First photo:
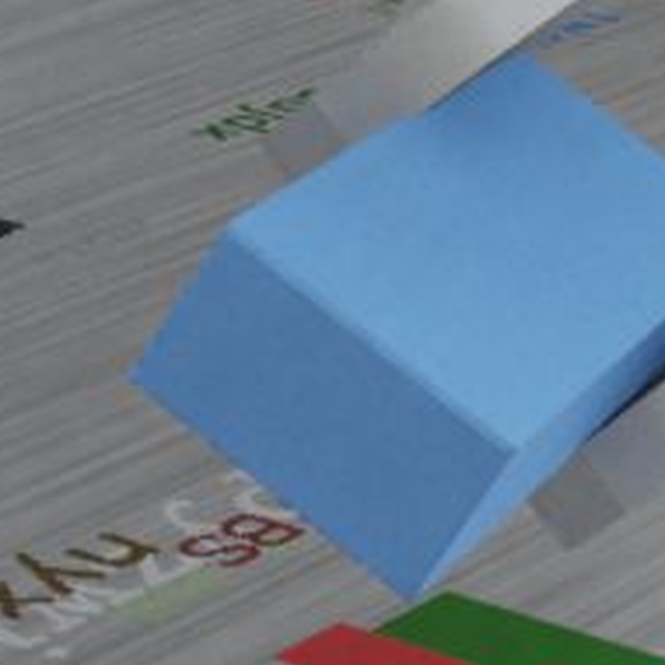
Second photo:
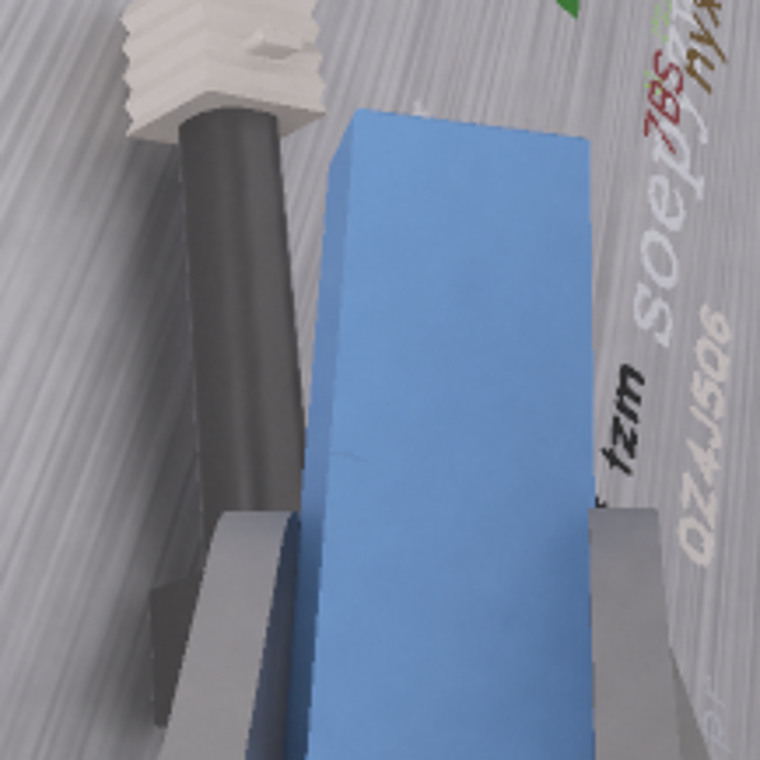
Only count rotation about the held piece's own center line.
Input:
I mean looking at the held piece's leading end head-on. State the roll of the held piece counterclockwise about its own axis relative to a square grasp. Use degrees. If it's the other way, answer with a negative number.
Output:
17
